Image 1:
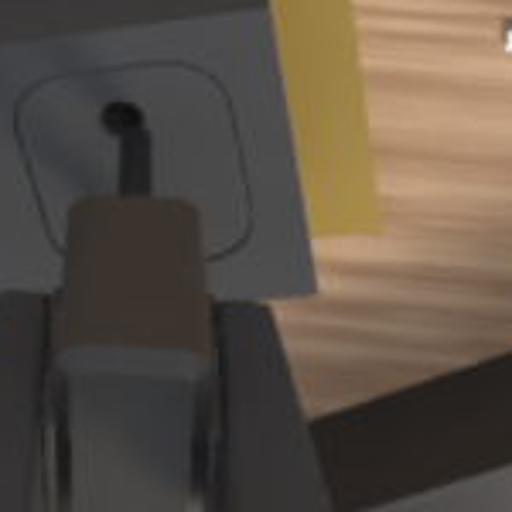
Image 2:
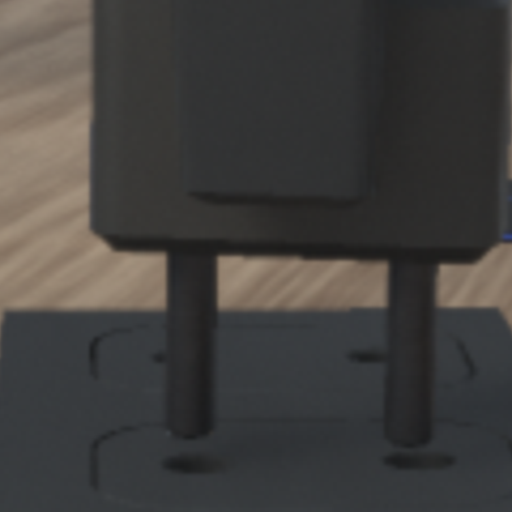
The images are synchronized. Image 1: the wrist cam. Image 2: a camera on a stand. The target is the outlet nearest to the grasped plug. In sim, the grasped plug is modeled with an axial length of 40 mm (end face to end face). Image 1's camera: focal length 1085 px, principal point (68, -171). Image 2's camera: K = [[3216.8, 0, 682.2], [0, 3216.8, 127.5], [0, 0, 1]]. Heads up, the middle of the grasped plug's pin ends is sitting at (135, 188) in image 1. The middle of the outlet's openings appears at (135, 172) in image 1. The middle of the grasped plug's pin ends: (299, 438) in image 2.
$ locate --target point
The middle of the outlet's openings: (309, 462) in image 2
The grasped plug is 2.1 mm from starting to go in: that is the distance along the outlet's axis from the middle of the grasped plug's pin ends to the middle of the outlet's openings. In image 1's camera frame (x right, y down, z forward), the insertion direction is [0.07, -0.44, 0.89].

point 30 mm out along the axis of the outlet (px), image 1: (132, 363)
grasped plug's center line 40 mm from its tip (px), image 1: (130, 471)
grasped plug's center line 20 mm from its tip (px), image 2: (303, 210)
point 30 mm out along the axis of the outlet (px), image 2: (315, 119)
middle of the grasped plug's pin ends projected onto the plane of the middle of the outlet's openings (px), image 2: (299, 461)
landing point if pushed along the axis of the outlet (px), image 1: (135, 177)

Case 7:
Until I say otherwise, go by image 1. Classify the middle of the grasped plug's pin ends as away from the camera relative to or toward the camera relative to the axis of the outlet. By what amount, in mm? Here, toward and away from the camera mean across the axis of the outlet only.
away, 0.9 mm

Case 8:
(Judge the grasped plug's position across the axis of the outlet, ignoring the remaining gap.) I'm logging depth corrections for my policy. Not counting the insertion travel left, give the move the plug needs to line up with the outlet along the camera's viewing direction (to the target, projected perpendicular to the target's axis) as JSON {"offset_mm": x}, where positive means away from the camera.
{"offset_mm": -0.9}

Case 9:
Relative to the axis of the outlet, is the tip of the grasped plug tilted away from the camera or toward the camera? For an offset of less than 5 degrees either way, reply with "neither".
neither

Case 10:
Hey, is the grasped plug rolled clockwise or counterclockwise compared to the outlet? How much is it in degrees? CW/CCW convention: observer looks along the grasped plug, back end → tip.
clockwise, 12 degrees
